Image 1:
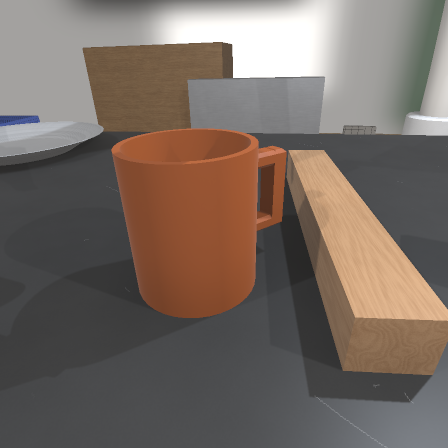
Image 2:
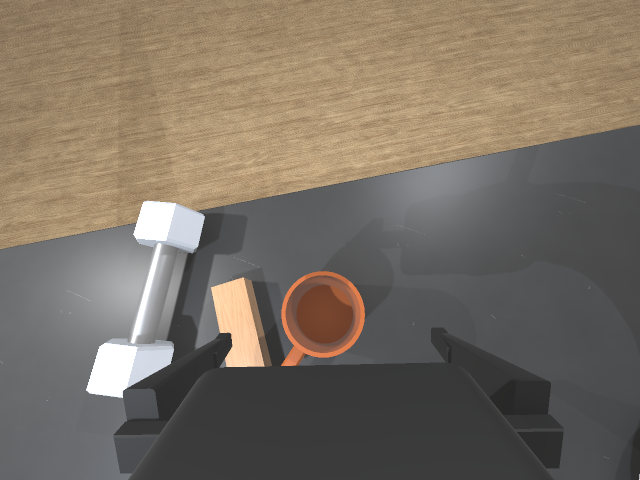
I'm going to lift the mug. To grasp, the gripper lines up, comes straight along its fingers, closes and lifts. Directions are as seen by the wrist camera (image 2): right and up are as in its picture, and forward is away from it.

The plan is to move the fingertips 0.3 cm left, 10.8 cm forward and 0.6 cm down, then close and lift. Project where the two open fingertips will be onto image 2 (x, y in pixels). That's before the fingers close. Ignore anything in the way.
[266, 303] and [380, 300]

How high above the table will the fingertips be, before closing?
5.3 cm

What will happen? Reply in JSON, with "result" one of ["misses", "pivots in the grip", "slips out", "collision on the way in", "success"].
{"result": "success"}
